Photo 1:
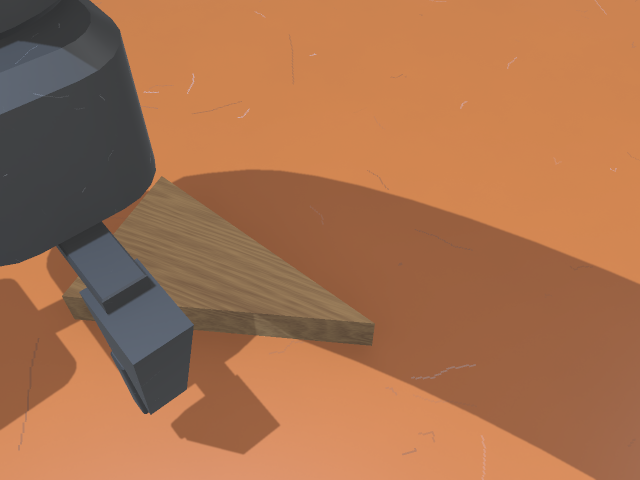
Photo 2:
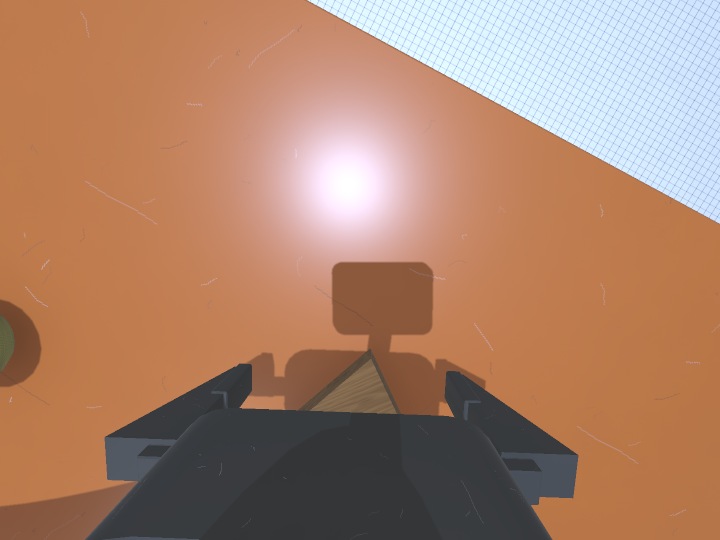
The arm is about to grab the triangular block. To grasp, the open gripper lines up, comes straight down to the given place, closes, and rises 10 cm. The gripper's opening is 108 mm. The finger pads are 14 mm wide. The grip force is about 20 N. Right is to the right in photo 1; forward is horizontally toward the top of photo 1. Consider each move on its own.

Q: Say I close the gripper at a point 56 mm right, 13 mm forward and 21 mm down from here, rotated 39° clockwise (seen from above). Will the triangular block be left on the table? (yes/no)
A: no

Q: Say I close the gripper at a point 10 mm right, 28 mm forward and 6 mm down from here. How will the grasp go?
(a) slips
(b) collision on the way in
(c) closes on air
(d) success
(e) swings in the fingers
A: c

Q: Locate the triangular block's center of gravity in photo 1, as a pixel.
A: [198, 271]

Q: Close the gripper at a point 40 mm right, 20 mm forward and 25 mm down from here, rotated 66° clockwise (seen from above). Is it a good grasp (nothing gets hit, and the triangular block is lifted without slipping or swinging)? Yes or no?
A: Yes

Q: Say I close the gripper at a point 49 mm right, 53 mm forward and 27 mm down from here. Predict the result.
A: A finger hits the triangular block on the way in.

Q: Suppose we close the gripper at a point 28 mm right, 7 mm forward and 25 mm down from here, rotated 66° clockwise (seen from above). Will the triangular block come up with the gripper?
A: Yes.

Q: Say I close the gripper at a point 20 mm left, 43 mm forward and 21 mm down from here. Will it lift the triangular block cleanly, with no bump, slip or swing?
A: No.

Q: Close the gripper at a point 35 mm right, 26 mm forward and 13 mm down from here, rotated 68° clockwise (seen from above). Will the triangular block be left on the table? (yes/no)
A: yes
